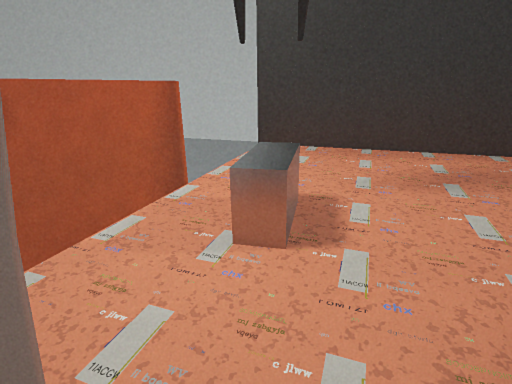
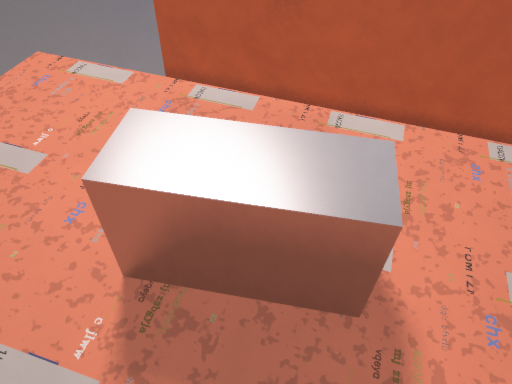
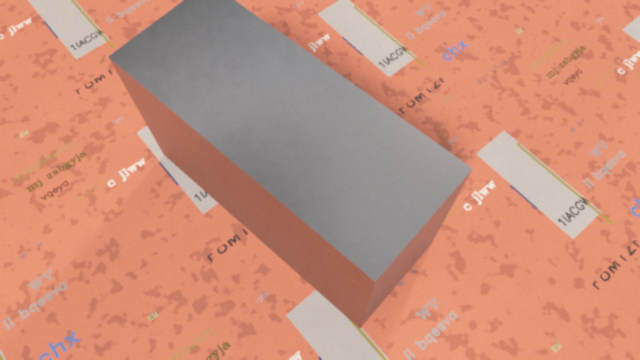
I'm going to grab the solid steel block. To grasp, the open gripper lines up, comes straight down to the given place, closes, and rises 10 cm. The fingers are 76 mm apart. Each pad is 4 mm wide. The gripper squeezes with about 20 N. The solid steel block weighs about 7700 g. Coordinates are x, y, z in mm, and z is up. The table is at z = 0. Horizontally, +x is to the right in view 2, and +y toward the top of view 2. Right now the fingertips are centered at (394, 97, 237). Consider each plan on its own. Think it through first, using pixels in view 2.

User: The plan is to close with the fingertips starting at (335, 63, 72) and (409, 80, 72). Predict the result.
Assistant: Open fingertips: (270, 235) and (400, 213)
Their height above the table: 72 mm
Way in: a finger hits the solid steel block at (273, 208).
Answer: A finger hits the solid steel block on the way in.

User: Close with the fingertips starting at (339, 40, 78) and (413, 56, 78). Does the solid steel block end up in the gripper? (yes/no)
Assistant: Open fingertips: (281, 266) and (424, 240)
Their height above the table: 78 mm
Way in: clear.
The fingers overlap it by 18 mm from their tips.
They meet a corner or a slope.
That's too steep for friction to hold.
Answer: no
